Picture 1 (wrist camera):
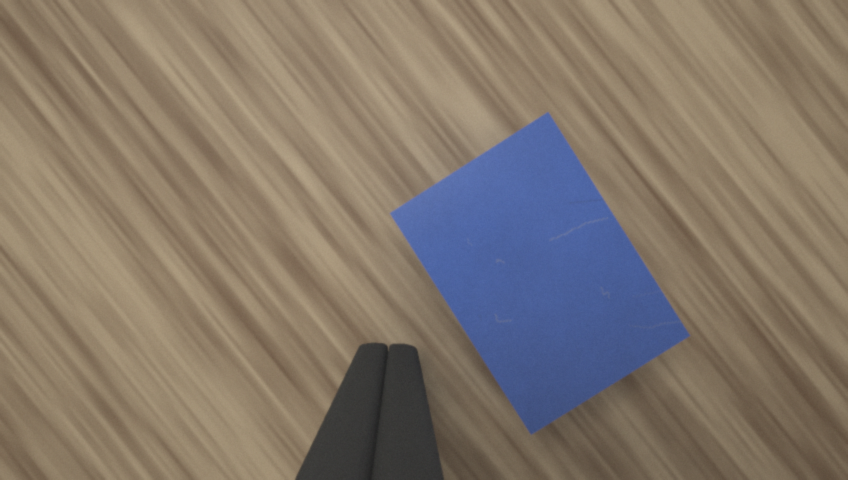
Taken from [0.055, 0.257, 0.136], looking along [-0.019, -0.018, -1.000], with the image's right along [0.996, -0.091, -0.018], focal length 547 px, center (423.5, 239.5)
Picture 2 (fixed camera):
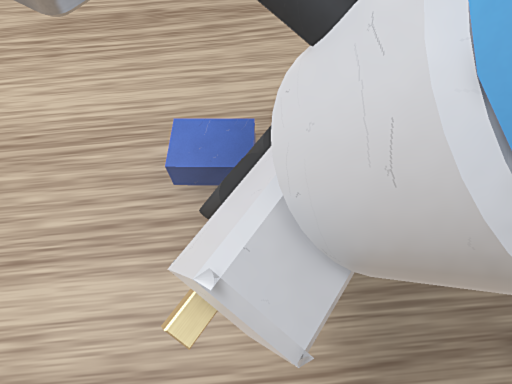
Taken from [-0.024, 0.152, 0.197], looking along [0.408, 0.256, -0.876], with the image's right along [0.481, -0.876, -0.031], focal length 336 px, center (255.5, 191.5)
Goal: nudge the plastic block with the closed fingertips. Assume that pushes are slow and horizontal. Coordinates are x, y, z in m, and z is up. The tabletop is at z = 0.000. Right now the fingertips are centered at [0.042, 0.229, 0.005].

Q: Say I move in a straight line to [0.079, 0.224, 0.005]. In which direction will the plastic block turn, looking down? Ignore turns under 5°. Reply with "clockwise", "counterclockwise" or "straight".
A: counterclockwise
